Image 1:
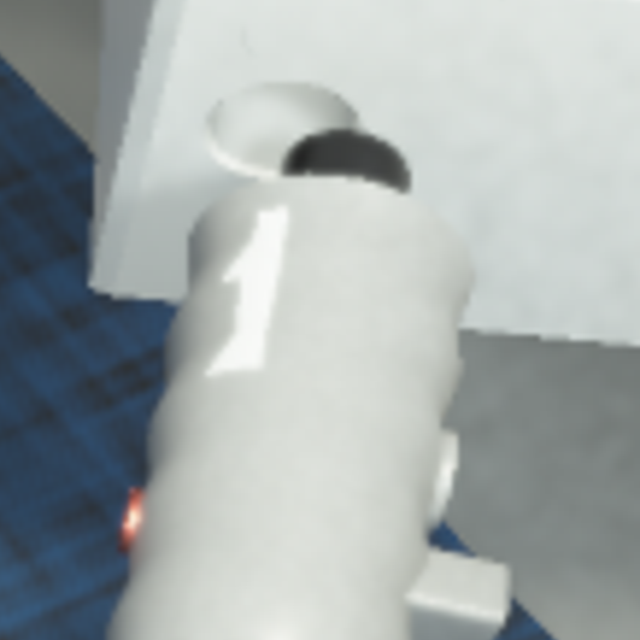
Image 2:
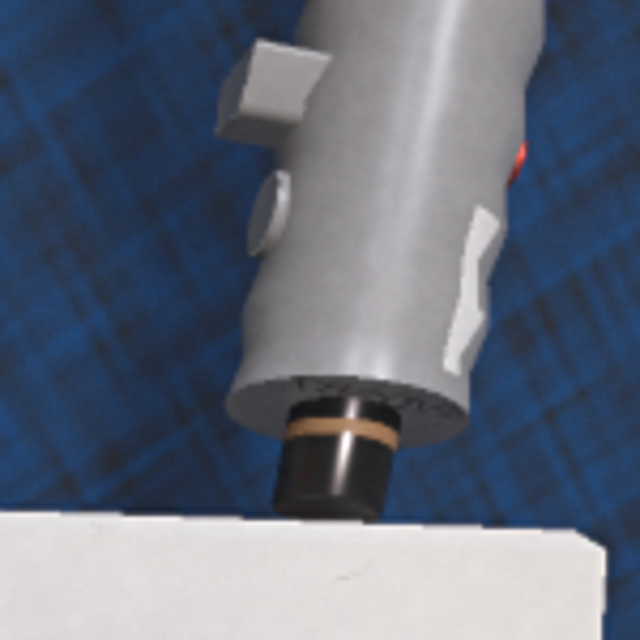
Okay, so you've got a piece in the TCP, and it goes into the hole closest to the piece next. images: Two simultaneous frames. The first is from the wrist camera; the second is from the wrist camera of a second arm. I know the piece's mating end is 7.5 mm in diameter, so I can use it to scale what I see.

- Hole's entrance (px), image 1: [281, 131]
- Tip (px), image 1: [346, 170]
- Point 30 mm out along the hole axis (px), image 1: [273, 588]
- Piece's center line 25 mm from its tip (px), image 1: [278, 544]
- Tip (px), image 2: [326, 513]
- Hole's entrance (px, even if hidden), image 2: [364, 567]
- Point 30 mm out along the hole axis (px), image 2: [386, 129]
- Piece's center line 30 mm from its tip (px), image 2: [409, 74]
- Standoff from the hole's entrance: 3.4 mm
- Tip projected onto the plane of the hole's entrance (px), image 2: [323, 562]
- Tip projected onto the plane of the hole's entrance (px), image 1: [346, 121]

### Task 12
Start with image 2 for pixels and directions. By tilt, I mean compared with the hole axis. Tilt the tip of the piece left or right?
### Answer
Right

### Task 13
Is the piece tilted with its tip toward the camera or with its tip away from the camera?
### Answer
It's tilted 3° with its tip toward the camera.

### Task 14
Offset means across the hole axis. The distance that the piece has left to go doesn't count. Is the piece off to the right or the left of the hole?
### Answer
It's off to the left.

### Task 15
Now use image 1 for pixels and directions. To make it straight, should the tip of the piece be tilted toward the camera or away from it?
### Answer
The tip should be tilted 2° toward the camera.

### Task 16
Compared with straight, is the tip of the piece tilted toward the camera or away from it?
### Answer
The tip is tilted 2° away from the camera.
